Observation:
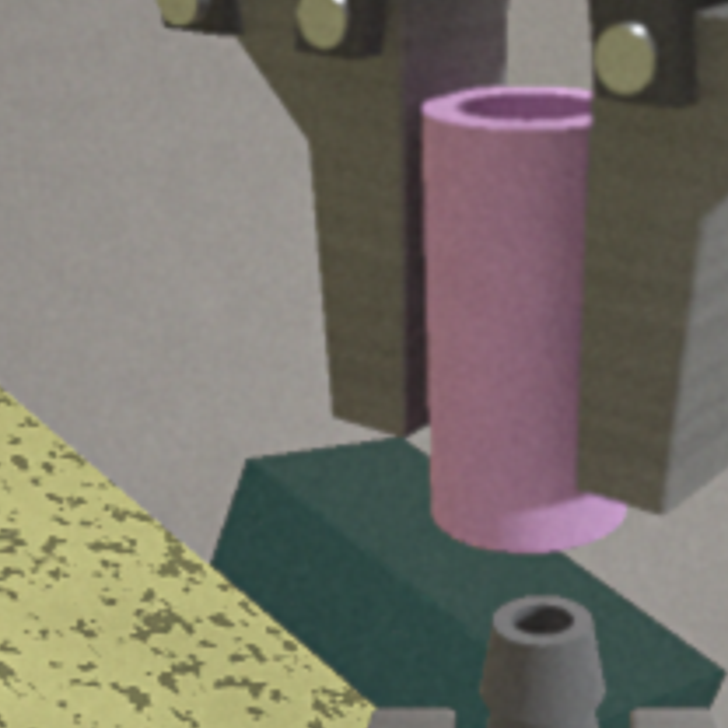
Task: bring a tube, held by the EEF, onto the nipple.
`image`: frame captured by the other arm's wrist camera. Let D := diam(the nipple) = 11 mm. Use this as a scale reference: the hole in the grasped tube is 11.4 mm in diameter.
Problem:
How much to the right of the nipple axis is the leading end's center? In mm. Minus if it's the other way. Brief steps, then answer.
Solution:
Leading end at (528, 510), nipple at (542, 619)
Gap along the axis ≈ 11.4 mm
Pushed straight on, it lands at (529, 631)
Its miss has a component of 13.2 px to the left
Scale that way ≈ 11.6 px/mm
Offset = 13.2 / 11.6 = 1.1 mm
Answer: -1.1

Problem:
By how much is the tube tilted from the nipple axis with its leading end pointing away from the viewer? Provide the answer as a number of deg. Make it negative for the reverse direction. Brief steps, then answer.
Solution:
If it were straight, the tube would be seen about 65° from end-on
It's seen about 65° from end-on
Its tail end leans 65 - 65 = 0°
Answer: 0

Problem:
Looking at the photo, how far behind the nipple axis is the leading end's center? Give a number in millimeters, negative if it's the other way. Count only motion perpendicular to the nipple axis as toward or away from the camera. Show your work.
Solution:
Leading end at (528, 510), nipple at (542, 619)
Gap along the axis ≈ 11.4 mm
Pushed straight on, it lands at (529, 631)
Its miss has a component of 11.7 px toward the viewer
Scale that way ≈ 5.79 px/mm
Offset = 11.7 / 5.79 = 2.0 mm
Answer: -2.0

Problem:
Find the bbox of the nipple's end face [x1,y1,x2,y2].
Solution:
[493, 596, 591, 644]

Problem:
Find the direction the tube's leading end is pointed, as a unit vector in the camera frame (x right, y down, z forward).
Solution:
[0.00, 0.95, 0.31]

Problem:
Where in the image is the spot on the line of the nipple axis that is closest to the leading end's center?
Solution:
(542, 500)

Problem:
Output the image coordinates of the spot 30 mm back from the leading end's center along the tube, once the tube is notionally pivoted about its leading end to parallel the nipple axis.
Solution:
(527, 158)

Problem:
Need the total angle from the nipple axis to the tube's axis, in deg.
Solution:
0°
